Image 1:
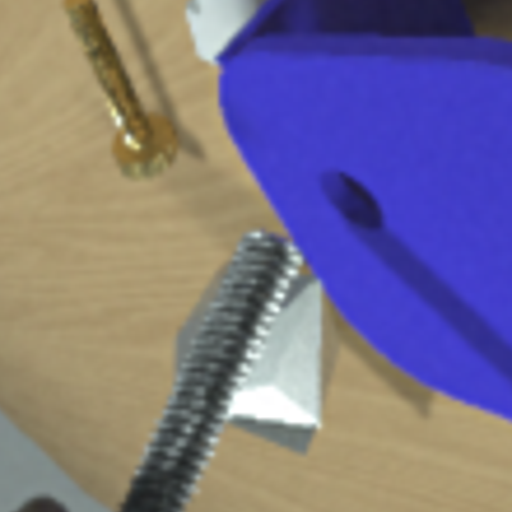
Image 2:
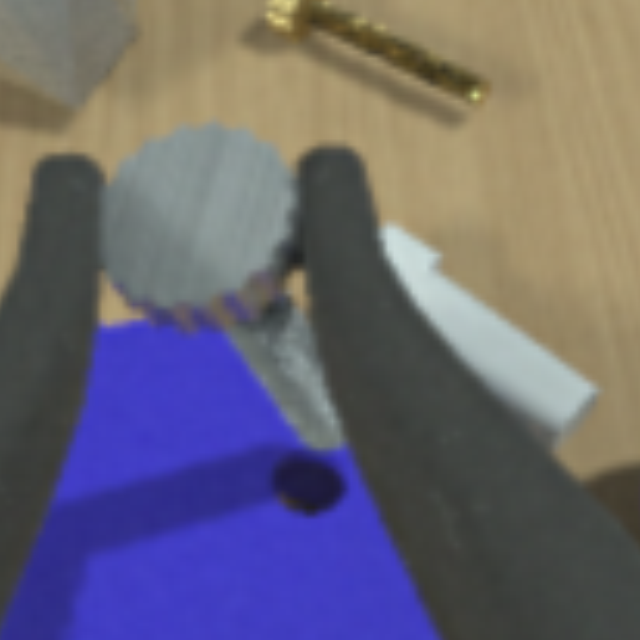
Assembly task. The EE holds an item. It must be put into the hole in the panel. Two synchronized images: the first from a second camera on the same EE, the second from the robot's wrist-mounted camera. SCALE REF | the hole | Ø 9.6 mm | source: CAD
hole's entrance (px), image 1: (351,200)
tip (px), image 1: (273,246)
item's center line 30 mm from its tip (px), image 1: (167,475)
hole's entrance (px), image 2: (309,480)
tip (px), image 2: (329,421)
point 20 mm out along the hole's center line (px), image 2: (314,393)
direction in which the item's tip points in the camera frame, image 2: [0.27, 0.52, 0.81]
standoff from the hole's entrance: 9.3 mm
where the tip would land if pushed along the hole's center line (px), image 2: (326,460)
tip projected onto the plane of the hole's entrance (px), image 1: (327,188)
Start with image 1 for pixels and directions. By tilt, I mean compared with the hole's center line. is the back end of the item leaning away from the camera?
no
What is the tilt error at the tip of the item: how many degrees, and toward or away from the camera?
4° away from the camera
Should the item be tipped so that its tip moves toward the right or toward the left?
Its tip should move toward the right.
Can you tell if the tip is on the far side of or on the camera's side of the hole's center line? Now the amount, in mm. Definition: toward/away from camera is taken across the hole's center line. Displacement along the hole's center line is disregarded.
far side, 2.0 mm
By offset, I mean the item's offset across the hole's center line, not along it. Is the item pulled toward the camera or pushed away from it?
pushed
